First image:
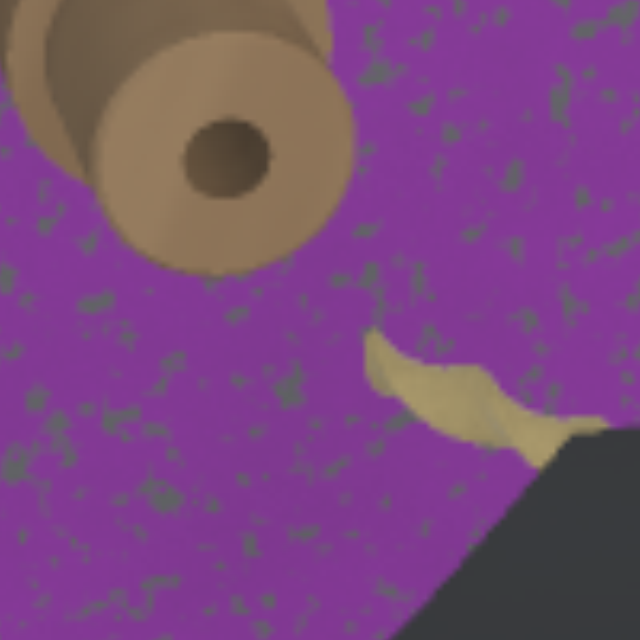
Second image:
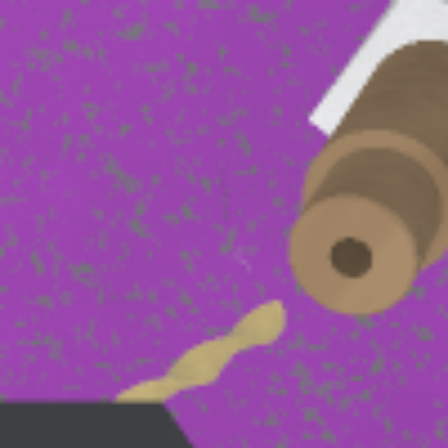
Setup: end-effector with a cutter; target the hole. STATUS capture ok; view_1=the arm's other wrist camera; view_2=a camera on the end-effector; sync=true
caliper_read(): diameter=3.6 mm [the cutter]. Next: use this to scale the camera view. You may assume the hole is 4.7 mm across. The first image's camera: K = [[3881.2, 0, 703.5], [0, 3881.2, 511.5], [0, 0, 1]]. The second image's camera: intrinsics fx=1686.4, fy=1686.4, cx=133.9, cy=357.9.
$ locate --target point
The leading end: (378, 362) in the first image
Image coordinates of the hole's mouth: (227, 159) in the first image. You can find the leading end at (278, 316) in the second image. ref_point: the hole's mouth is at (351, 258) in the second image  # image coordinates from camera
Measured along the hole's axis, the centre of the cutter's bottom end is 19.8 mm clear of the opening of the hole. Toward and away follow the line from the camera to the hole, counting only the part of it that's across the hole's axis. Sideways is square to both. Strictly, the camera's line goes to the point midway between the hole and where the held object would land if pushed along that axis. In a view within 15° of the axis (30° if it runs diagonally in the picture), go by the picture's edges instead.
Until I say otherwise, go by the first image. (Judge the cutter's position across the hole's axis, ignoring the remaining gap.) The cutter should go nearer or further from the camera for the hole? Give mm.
Nearer, 3.2 mm.

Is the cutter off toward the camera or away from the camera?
away from the camera

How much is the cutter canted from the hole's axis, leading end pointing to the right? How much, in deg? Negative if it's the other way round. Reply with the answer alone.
-24

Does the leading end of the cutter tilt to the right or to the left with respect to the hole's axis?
Left
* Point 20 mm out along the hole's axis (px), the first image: (316, 333)
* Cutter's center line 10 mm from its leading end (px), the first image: (506, 419)
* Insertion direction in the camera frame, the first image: [-0.32, -0.49, 0.81]
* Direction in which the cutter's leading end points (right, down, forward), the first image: [-0.66, -0.29, 0.70]
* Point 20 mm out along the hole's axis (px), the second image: (303, 344)
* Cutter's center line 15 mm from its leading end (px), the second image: (174, 383)
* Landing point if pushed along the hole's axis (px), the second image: (327, 232)
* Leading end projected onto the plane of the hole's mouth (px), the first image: (285, 189)
